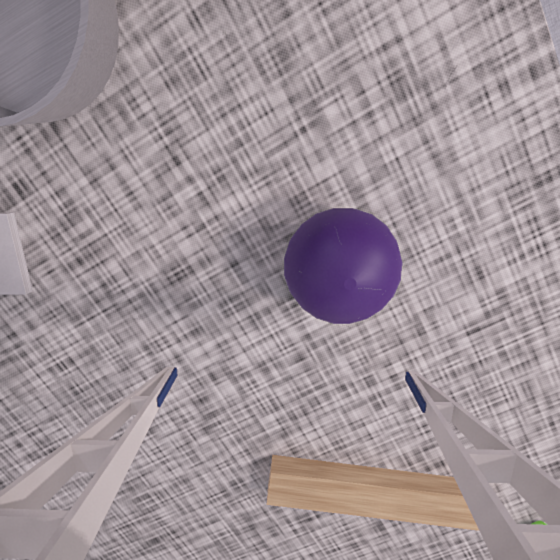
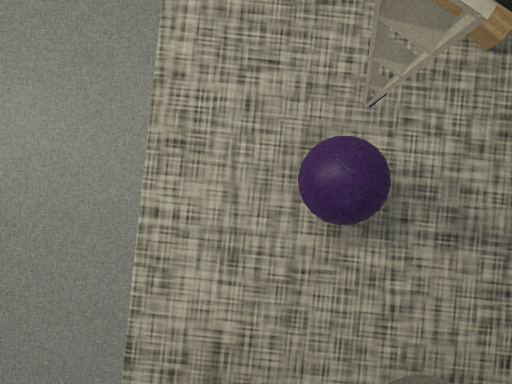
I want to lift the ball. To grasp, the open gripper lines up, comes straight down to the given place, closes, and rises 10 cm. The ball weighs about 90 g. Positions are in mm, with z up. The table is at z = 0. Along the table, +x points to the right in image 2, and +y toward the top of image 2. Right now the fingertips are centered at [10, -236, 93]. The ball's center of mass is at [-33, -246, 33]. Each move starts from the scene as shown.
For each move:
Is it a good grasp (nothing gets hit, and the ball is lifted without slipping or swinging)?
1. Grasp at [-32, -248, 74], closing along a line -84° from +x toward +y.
No.
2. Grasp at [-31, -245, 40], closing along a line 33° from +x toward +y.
Yes.
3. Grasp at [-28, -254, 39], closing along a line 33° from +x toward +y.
Yes.
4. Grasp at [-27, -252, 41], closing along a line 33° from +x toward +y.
Yes.
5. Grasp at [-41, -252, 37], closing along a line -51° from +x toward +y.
Yes.
